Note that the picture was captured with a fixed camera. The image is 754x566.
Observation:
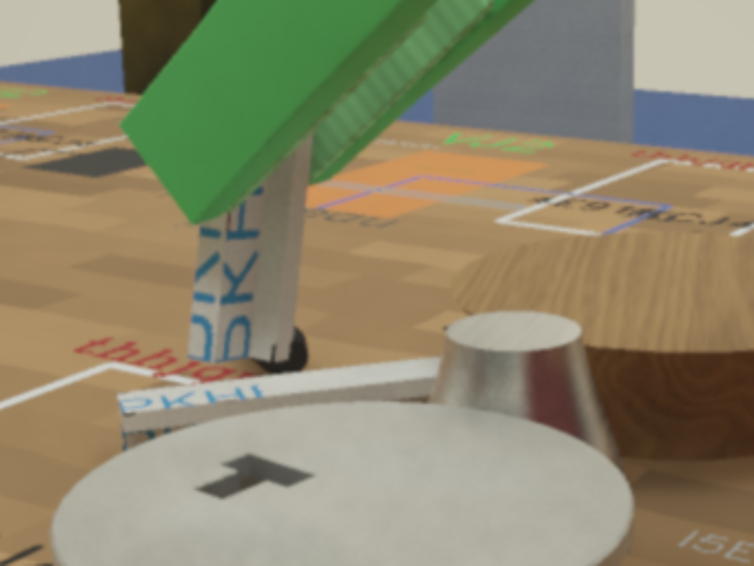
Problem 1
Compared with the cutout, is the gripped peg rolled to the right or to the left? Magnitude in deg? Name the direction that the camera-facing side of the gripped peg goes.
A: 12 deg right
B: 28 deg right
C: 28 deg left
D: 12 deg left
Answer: A
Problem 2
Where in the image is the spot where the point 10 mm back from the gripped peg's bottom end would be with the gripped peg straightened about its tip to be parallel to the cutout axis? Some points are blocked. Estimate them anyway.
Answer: (224, 281)
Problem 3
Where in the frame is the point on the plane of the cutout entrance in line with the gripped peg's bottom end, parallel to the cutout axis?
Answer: (234, 481)
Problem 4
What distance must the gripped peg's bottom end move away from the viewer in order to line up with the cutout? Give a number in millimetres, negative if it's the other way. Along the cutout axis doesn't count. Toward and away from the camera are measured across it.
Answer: 1
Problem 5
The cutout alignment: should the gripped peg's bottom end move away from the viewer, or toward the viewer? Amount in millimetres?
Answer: away, 1 mm
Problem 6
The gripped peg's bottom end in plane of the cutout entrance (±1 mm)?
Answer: no
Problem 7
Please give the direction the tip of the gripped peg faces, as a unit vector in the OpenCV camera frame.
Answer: [-0.12, 0.99, 0.11]
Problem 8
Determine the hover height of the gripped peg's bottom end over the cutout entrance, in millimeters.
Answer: 18 mm
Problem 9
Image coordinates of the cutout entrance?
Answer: (246, 478)
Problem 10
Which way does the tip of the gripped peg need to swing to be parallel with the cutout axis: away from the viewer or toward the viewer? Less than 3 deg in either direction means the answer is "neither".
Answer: away
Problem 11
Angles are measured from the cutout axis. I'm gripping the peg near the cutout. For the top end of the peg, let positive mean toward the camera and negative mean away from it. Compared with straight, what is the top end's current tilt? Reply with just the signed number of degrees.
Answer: -7
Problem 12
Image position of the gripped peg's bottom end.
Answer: (228, 355)
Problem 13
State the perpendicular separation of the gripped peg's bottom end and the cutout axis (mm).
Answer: 2 mm
